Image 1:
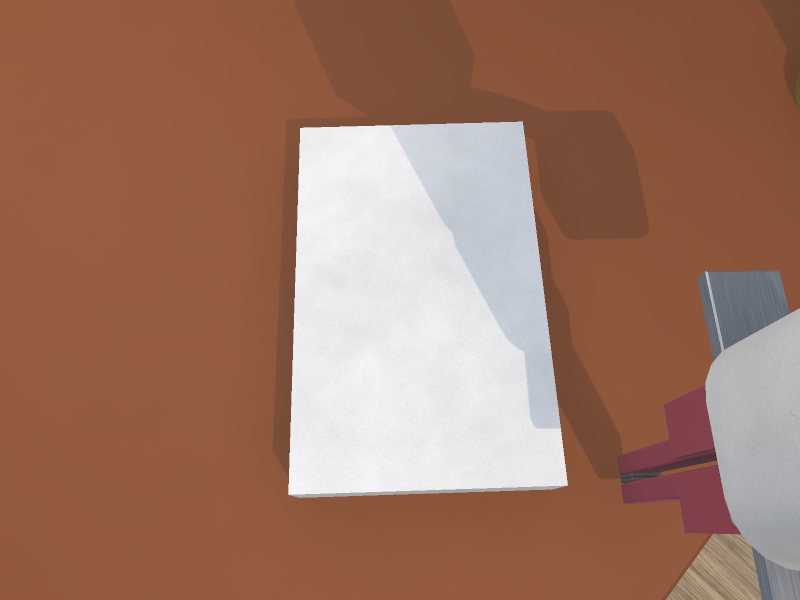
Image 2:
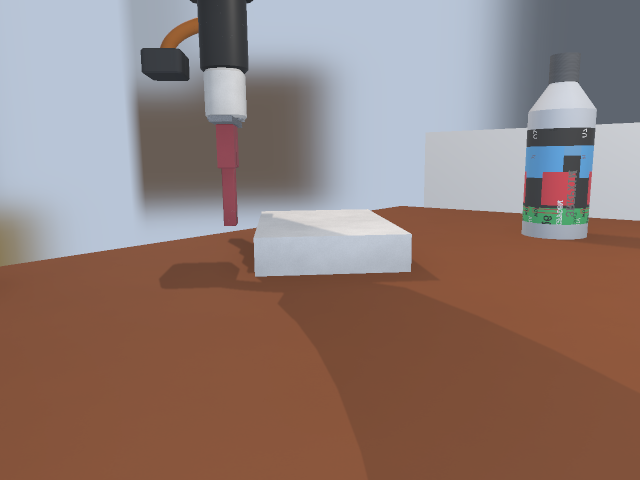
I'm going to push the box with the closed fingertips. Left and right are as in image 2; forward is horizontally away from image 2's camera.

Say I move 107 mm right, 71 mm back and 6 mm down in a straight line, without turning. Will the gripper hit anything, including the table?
Yes
